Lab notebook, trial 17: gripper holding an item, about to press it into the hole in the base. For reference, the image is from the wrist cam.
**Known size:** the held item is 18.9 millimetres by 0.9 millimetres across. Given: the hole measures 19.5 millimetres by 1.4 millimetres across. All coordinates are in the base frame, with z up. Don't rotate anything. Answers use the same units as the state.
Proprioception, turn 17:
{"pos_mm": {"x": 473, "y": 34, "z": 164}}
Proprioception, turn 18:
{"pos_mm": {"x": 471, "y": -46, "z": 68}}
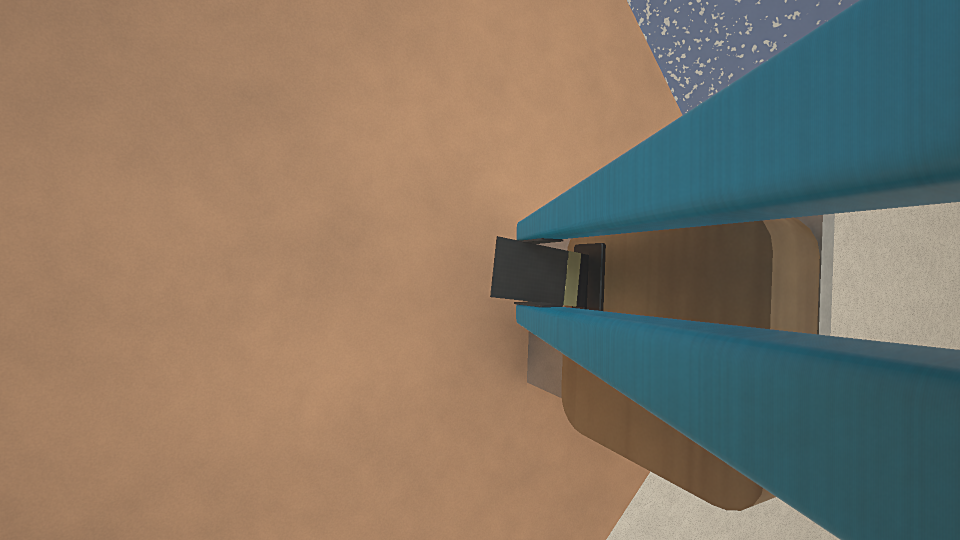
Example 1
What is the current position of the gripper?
{"x": 471, "y": -46, "z": 68}
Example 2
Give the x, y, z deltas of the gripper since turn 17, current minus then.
{"x": -2, "y": -80, "z": -96}
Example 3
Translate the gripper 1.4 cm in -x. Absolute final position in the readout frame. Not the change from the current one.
{"x": 457, "y": -46, "z": 68}
